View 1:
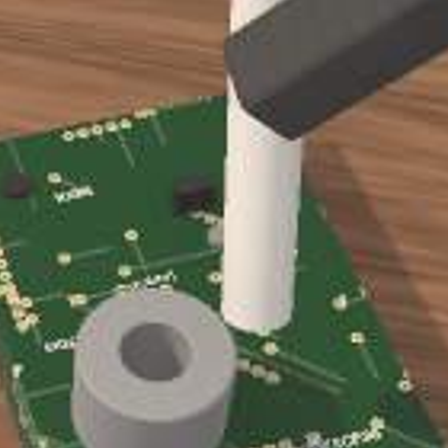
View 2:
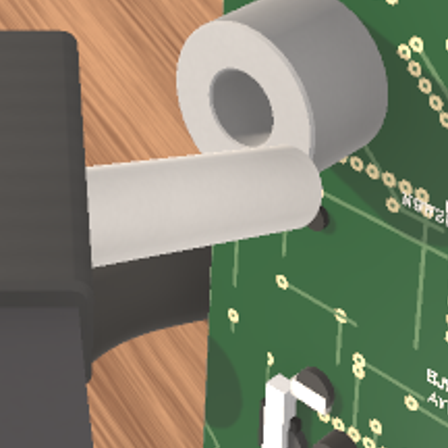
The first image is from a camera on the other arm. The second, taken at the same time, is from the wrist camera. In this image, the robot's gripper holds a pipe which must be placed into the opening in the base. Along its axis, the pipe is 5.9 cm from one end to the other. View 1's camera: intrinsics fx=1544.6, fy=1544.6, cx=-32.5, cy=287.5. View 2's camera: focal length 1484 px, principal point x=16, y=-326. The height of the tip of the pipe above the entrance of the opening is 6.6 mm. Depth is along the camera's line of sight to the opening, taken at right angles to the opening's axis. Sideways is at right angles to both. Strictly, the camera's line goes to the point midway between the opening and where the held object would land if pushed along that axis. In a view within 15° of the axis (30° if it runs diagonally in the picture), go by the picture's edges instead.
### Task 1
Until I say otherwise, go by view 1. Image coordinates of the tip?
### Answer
x=256, y=311
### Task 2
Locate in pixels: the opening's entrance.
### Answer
x=156, y=350
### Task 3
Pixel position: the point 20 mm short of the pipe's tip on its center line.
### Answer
x=263, y=174
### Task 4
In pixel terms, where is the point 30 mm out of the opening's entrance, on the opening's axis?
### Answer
x=176, y=200
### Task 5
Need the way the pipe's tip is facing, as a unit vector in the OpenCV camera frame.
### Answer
[0.07, 0.82, 0.57]
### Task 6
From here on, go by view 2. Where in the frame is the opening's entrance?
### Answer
x=240, y=108
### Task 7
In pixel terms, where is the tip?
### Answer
x=287, y=186
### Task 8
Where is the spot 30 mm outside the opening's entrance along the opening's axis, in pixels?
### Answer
x=57, y=204
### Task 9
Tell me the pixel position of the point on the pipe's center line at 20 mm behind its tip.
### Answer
x=179, y=203
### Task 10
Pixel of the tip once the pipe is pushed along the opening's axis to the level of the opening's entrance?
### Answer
x=323, y=165
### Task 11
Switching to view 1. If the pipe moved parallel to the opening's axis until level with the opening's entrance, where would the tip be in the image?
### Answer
x=250, y=341
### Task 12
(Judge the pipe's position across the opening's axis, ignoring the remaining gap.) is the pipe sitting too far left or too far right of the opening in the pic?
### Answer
too far right
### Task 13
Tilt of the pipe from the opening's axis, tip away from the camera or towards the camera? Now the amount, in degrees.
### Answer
17° towards
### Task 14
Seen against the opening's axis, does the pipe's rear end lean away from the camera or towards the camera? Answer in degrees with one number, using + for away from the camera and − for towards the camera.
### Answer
17
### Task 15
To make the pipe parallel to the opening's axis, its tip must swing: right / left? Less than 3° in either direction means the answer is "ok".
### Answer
Left
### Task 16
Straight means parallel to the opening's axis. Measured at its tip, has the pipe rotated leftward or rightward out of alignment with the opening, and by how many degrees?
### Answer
Rightward, 7°
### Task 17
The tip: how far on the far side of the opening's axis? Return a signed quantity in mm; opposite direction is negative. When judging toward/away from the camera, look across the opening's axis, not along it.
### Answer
4.0
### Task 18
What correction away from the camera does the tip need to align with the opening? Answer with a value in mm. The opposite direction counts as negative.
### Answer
-4.0
